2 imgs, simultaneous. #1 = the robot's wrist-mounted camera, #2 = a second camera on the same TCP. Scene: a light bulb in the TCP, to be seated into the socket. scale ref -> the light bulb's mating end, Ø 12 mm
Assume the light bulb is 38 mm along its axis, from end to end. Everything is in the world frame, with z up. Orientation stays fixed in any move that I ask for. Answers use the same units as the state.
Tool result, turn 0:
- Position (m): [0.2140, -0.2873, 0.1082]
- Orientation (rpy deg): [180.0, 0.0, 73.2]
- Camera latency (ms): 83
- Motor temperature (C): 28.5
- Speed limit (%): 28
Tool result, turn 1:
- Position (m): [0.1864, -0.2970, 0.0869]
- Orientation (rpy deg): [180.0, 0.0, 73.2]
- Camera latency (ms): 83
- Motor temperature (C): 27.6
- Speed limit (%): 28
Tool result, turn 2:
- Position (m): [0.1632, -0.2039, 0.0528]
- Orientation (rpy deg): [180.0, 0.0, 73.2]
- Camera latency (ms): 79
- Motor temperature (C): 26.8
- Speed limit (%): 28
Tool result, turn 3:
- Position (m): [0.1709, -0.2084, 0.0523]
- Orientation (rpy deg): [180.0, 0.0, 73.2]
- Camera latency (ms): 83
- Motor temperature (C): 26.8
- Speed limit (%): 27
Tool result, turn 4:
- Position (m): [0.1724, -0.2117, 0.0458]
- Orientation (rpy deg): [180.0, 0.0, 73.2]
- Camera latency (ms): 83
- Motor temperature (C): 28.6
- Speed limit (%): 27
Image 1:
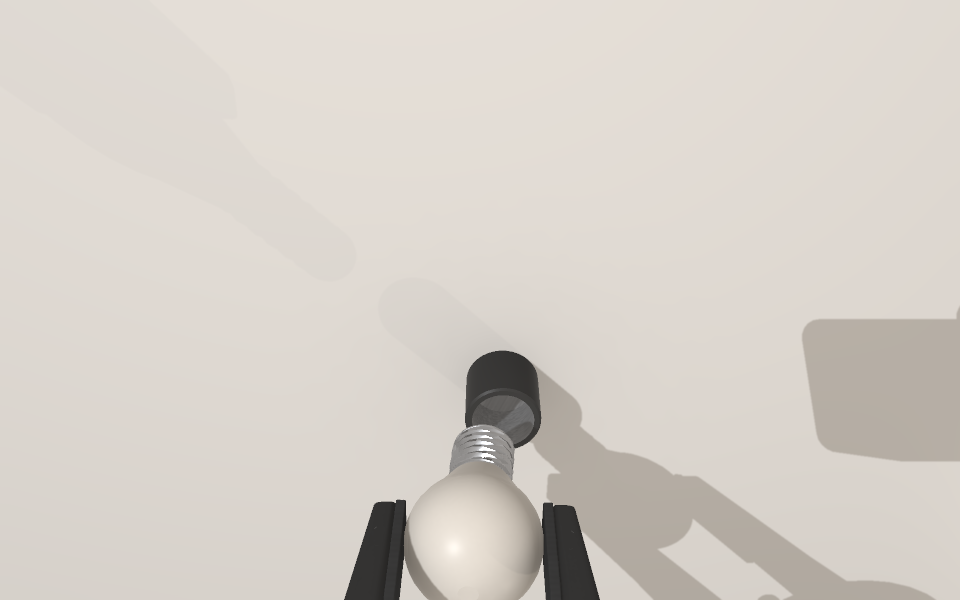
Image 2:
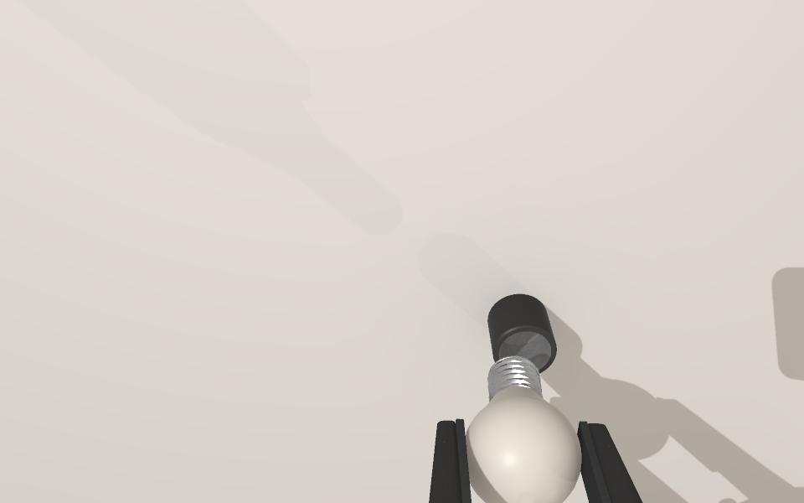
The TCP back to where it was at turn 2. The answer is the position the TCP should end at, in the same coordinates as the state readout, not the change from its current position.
[0.1632, -0.2039, 0.0528]
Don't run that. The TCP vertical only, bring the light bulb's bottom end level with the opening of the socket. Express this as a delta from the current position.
[0.0000, 0.0000, -0.0093]
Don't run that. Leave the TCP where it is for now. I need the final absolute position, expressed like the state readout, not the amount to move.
[0.1724, -0.2117, 0.0458]
